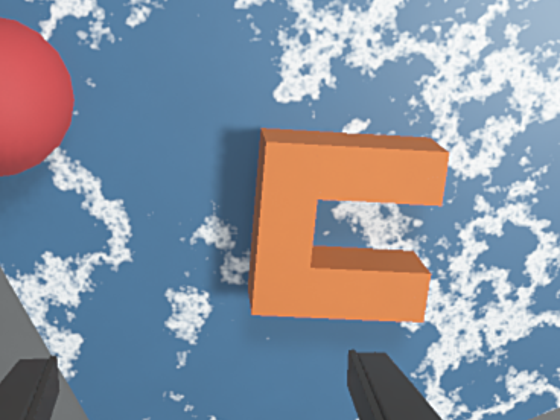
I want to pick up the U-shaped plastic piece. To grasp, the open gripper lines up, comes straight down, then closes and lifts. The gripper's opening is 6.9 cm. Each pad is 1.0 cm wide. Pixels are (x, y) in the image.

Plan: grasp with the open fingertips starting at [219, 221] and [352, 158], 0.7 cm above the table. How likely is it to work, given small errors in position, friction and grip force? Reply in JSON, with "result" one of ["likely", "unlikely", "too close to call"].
{"result": "unlikely"}
